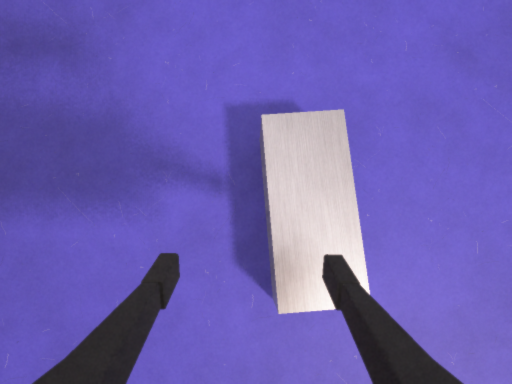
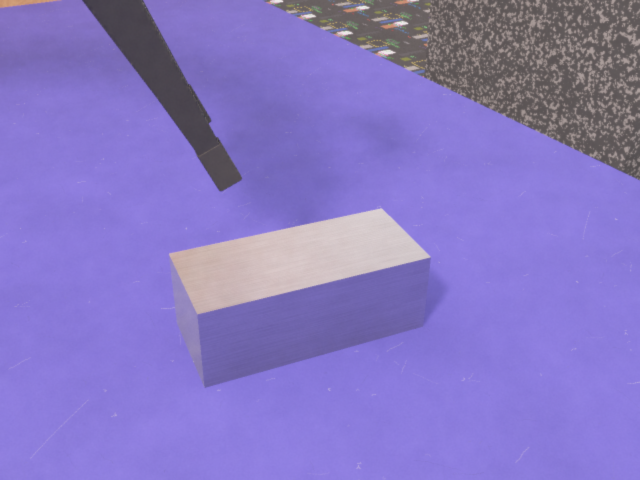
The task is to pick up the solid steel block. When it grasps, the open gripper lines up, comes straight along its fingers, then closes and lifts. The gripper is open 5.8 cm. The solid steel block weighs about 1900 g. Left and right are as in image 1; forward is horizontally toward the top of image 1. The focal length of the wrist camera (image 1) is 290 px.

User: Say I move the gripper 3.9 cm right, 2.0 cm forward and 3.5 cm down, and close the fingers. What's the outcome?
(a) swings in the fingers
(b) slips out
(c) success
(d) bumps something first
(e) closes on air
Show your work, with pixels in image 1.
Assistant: Open fingertips: (270, 223) and (377, 224)
Their height above the table: 5.0 cm
Way in: clear.
Between the pads: nothing. They close 0.7 cm short of it.
Answer: e

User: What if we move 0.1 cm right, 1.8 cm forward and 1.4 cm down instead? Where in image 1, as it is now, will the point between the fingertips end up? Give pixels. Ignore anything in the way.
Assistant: (253, 223)

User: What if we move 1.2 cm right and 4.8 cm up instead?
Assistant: (299, 280)

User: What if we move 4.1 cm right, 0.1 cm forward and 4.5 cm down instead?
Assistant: (324, 258)

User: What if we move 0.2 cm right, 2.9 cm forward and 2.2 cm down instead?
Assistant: (254, 202)

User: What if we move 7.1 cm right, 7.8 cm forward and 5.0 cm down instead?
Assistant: (364, 132)

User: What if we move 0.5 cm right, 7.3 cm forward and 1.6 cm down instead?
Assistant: (261, 116)

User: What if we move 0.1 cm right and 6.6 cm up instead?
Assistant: (259, 293)
